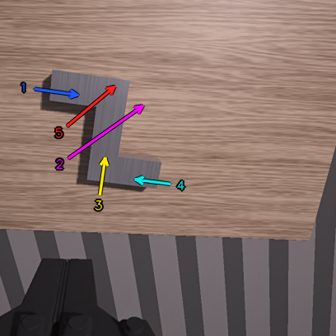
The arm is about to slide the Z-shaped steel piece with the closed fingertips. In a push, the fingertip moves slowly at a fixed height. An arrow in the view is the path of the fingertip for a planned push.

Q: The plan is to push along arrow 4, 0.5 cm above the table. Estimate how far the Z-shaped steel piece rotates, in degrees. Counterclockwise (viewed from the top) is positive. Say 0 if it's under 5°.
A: -14
